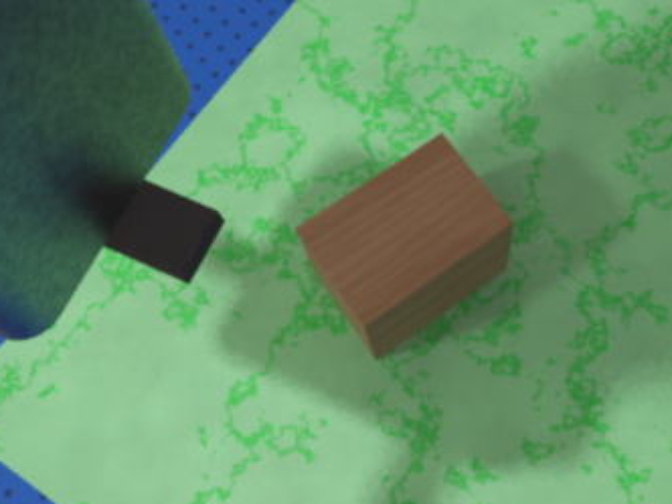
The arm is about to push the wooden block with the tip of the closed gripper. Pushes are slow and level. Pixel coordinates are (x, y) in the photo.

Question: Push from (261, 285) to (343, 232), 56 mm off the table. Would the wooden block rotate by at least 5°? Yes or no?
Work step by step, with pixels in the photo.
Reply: In the photo, it goes mostly right.
The center of mass is at (408, 250). Projected to the push's height, it's at (405, 229).
The push's line passes above the center of mass.
Pushing right, above the center of mass, turns it clockwise.
Answer: Yes
